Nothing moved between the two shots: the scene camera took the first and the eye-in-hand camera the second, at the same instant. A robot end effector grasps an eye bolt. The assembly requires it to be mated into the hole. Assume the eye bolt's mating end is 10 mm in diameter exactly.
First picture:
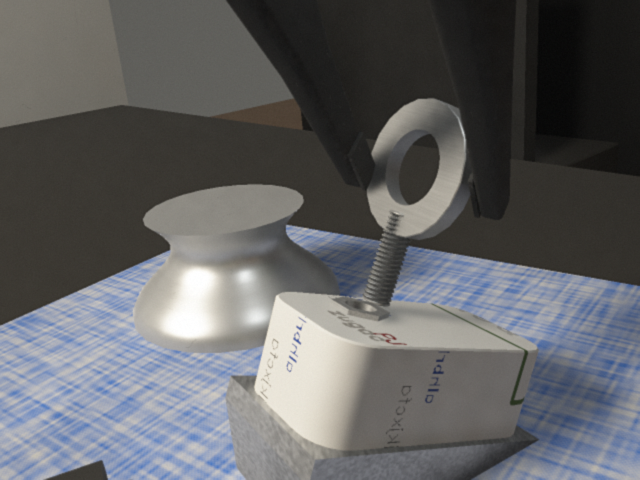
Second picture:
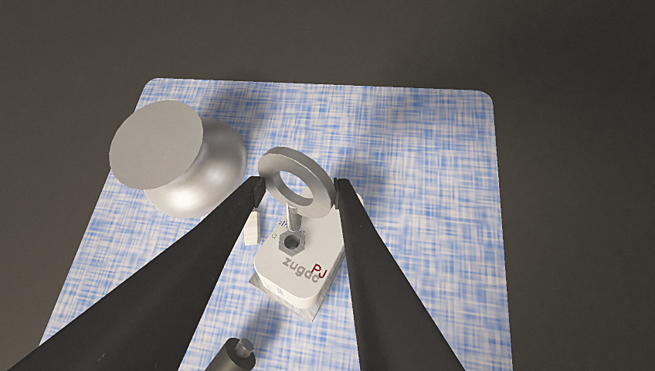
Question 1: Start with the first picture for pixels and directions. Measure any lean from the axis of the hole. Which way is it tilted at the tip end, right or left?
left
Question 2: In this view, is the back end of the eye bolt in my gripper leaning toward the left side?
No
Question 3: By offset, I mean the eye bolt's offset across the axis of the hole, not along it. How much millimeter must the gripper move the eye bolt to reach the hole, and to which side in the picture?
4.4 mm to the left
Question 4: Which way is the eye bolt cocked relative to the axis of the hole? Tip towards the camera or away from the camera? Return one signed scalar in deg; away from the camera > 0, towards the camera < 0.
1
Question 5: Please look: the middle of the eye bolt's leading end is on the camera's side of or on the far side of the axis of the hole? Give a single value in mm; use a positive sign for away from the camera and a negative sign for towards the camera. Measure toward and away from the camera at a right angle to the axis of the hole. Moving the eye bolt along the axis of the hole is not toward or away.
10.8
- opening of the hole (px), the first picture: (360, 305)
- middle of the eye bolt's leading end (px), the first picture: (375, 301)
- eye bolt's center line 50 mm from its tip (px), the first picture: (422, 156)
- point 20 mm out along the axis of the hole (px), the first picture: (376, 245)
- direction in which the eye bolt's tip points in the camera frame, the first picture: [-0.28, 0.94, 0.16]
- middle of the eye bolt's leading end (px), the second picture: (293, 225)
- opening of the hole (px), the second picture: (292, 241)
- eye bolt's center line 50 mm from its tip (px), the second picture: (296, 180)
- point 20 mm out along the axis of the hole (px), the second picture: (290, 227)
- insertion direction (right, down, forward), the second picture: [-0.08, 0.59, 0.80]
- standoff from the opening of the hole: 0.4 mm
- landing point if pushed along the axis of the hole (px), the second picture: (293, 225)
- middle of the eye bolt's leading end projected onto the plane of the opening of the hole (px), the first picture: (375, 302)
